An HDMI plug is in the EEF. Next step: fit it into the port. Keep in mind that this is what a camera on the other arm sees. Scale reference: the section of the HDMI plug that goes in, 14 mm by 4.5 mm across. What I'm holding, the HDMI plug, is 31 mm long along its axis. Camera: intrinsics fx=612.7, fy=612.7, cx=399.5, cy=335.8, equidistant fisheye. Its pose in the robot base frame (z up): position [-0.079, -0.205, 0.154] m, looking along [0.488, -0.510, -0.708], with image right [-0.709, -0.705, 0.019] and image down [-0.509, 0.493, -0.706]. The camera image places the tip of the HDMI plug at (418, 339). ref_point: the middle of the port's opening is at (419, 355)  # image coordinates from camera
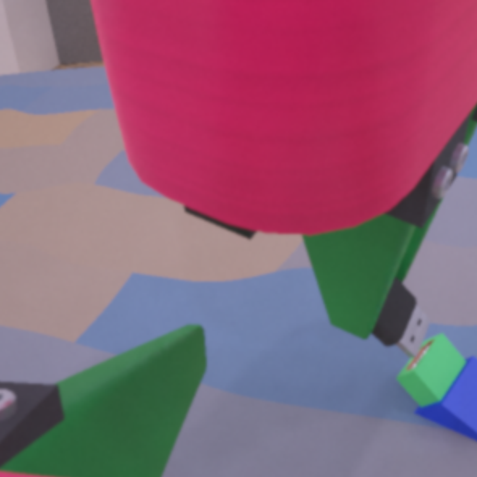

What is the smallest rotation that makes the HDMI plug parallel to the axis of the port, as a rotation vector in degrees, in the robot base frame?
[7, 15, -13]
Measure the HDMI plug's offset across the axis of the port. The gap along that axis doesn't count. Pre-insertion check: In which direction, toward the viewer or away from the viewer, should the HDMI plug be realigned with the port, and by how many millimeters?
Away from the viewer, 3.6 mm
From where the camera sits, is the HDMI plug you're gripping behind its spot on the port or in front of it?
In front
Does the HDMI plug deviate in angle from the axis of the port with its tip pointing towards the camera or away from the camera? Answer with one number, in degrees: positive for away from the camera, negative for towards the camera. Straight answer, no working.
21
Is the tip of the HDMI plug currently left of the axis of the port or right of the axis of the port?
right
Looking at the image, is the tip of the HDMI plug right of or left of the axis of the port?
right
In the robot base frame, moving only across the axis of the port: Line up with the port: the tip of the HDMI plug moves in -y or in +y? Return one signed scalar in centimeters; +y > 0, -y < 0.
0.09
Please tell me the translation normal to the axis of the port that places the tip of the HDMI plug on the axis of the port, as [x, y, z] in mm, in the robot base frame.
[3.1, 0.9, -3.5]
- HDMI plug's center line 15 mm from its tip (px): (388, 310)
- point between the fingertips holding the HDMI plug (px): (369, 301)
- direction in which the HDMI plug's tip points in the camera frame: [0.60, 0.58, 0.55]
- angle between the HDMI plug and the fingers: 44 deg
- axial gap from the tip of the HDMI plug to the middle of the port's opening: 0.50 cm
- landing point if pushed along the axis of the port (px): (428, 351)
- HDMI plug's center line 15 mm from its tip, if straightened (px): (387, 302)
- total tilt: 21 deg
